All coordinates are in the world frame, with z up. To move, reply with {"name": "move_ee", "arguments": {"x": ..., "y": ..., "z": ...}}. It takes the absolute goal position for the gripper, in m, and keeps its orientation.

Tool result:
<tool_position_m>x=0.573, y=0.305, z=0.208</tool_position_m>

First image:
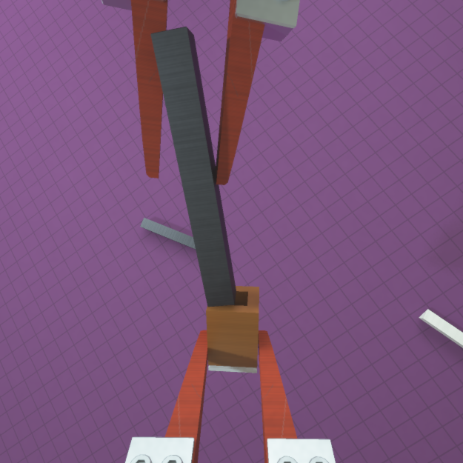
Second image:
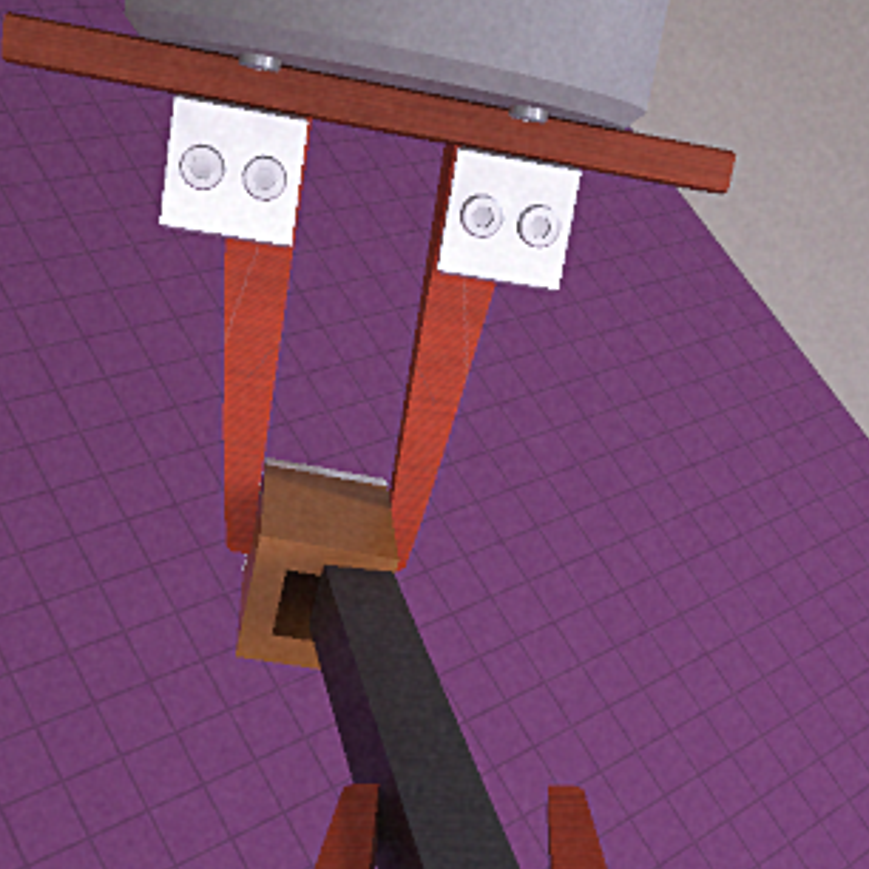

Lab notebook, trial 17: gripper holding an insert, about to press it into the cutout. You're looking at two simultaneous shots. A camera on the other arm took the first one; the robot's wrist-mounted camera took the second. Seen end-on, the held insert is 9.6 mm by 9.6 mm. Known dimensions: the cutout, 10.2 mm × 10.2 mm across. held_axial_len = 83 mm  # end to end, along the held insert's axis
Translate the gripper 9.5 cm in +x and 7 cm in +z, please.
{"name": "move_ee", "arguments": {"x": 0.668, "y": 0.305, "z": 0.278}}
